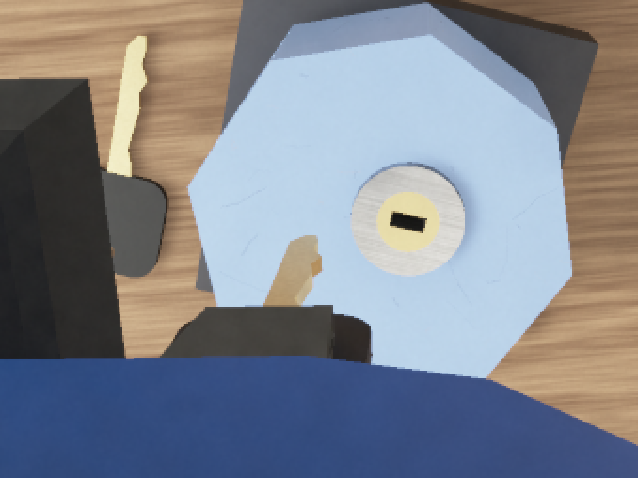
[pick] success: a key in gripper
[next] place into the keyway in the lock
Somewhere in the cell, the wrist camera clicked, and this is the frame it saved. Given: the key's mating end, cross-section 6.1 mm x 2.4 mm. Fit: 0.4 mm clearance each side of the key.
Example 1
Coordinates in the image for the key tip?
(312, 242)
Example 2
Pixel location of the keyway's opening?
(408, 222)
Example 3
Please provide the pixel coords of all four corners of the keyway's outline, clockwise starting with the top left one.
(392, 210), (427, 218), (423, 233), (389, 225)
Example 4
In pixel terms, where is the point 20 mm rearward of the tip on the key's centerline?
(295, 288)
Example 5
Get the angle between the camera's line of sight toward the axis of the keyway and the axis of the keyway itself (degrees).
18 degrees
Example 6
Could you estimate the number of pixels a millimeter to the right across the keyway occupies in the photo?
5.2
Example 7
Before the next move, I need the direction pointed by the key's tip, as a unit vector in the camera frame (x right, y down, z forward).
[0.04, -0.43, 0.90]
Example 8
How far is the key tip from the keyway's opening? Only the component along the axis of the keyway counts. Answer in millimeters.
38.9 mm
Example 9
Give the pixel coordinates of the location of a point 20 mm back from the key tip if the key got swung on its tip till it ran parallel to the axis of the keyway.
(300, 288)
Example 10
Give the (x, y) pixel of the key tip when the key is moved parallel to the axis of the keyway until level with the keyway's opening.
(328, 174)
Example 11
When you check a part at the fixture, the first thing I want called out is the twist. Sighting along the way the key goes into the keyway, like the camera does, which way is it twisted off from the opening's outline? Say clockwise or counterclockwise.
counterclockwise
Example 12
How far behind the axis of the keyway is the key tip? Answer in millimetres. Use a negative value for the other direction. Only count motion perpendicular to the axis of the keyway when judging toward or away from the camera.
-7.5
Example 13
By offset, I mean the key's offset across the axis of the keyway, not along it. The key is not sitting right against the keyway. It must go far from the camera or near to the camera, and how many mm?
Far from the camera, by 7.5 mm.
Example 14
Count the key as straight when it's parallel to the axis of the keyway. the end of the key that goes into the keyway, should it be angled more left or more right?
left
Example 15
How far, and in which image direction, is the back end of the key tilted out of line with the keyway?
2° to the left
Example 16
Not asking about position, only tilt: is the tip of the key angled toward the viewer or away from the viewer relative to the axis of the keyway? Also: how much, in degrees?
0 degrees
